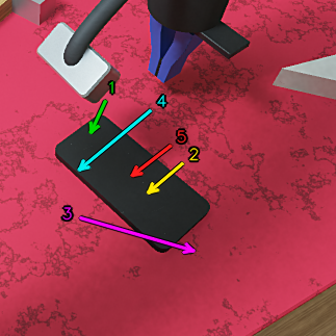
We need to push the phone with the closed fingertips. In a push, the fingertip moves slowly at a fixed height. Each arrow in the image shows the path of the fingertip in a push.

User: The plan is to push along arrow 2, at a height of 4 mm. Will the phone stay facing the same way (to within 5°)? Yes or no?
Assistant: No
